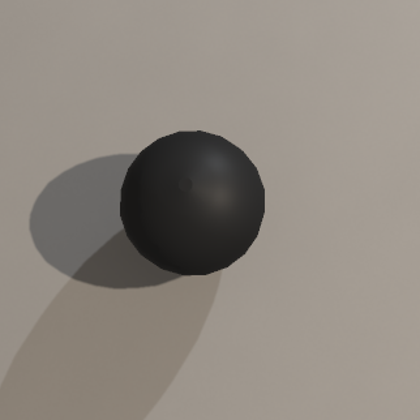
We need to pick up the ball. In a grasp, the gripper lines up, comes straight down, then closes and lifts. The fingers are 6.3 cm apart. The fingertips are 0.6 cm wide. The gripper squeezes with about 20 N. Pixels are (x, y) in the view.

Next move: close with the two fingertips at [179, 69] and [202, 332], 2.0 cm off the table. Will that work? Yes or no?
Yes
